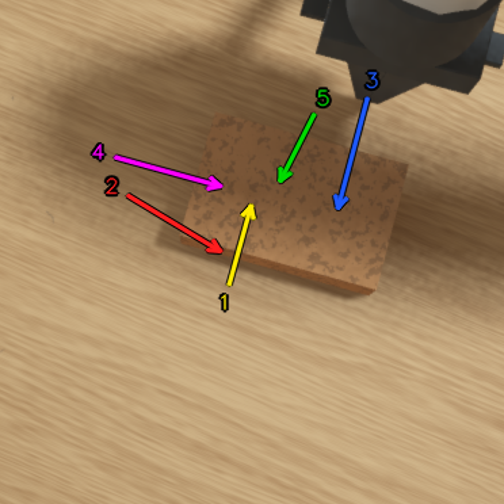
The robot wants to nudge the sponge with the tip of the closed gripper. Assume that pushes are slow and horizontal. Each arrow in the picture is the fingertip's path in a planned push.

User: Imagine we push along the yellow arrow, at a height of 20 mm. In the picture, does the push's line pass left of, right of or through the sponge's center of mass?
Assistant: Left of it

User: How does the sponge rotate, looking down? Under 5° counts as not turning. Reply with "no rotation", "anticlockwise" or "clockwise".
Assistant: clockwise
